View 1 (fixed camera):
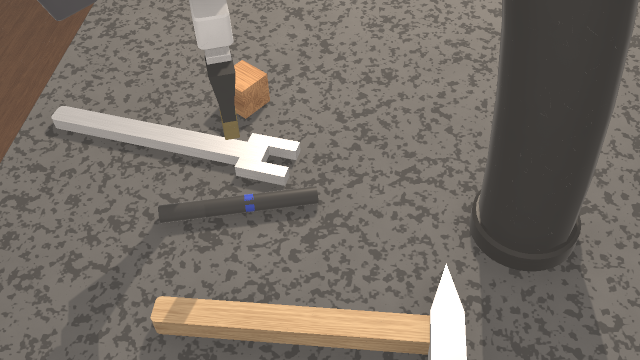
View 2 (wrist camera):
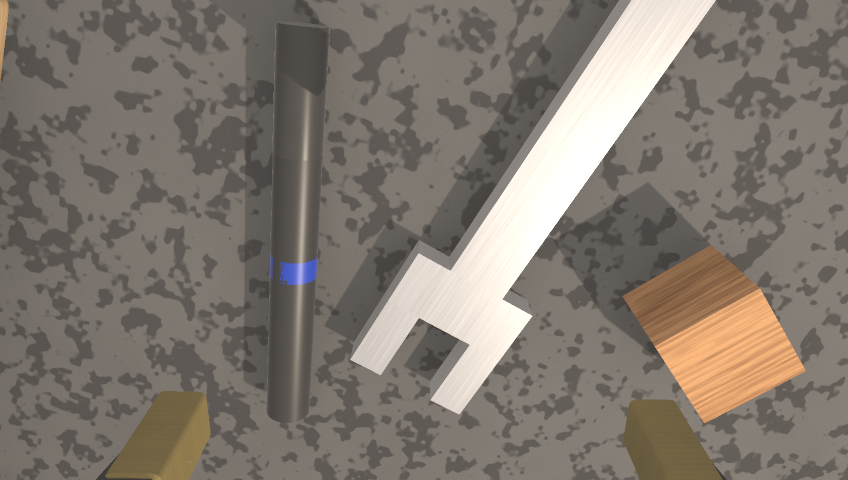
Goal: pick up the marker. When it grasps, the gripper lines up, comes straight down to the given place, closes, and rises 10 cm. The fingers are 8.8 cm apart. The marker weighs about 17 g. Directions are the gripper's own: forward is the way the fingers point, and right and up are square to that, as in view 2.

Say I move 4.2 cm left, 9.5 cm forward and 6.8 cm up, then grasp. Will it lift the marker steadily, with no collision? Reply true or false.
true

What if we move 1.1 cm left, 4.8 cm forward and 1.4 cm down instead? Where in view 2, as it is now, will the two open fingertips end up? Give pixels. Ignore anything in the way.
[229, 351] and [534, 357]

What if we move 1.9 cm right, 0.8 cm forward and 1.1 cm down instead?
[310, 431] and [693, 438]

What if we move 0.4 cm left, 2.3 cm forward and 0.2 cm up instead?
[223, 350] and [583, 356]
